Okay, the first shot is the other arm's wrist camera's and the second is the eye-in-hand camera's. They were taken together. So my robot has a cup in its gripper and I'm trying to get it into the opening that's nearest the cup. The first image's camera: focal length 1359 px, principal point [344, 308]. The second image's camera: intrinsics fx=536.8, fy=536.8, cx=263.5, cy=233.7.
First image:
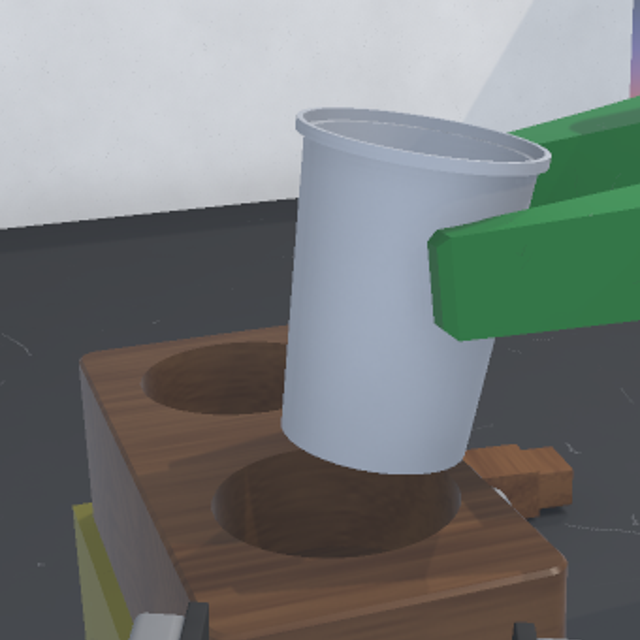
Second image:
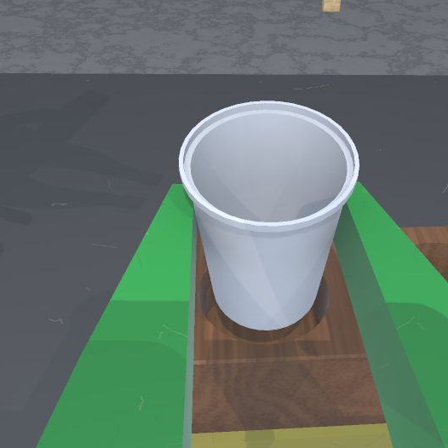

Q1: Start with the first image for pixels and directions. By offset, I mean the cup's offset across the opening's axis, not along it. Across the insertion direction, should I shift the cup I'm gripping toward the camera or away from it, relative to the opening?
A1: I should shift it toward the camera.

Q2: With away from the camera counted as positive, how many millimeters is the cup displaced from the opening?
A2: 1.8 mm

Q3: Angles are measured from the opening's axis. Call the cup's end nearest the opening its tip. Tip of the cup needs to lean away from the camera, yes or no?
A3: Yes

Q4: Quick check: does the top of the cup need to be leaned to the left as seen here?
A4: Yes.

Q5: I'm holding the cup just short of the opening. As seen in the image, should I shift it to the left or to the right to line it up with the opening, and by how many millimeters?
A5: To the left, 6.7 mm
